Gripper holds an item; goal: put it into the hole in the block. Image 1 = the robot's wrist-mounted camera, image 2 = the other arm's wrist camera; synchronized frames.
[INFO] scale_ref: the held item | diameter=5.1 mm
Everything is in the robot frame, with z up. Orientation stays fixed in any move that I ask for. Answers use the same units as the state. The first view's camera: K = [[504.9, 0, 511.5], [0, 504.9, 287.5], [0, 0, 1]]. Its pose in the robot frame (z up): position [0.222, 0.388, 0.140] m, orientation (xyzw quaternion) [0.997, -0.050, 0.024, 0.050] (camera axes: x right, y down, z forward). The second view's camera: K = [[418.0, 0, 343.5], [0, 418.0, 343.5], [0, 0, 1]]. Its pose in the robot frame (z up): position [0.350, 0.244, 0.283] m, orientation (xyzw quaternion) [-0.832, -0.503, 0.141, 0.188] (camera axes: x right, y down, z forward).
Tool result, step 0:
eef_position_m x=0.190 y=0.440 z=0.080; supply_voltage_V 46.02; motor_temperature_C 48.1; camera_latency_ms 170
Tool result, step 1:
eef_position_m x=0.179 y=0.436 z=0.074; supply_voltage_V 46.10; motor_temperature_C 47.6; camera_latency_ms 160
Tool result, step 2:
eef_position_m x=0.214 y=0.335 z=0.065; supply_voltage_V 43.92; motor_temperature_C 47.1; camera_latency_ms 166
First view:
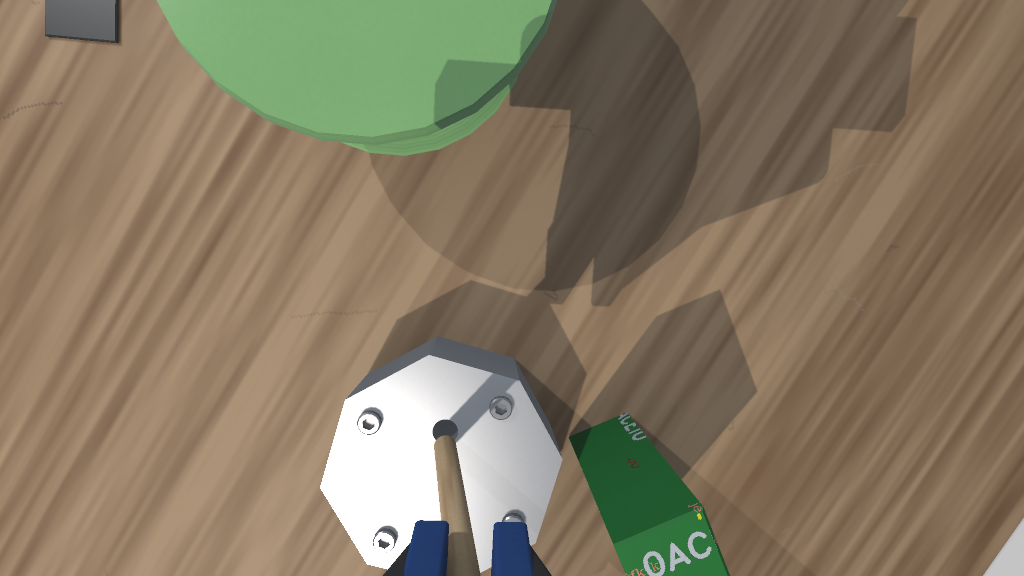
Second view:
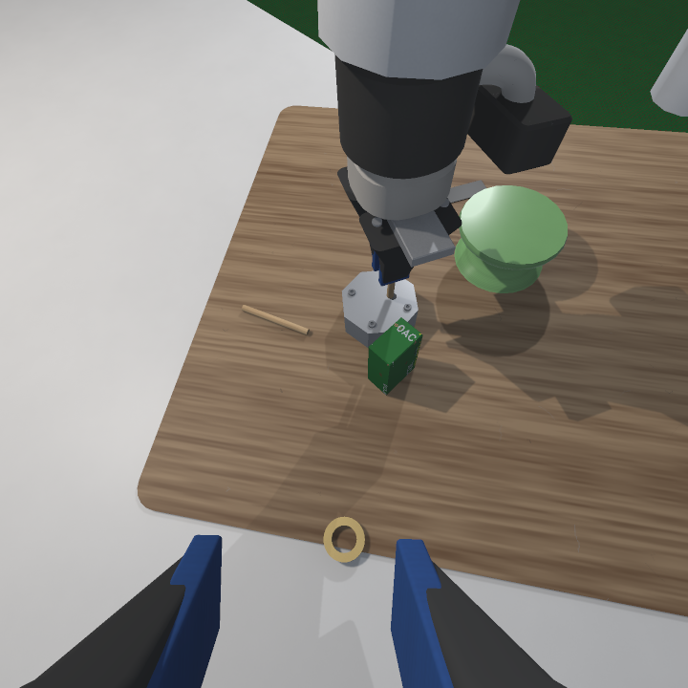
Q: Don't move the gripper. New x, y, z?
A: x=0.214 y=0.335 z=0.065

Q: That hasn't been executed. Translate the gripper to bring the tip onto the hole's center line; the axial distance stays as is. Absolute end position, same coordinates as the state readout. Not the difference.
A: x=0.214 y=0.337 z=0.065
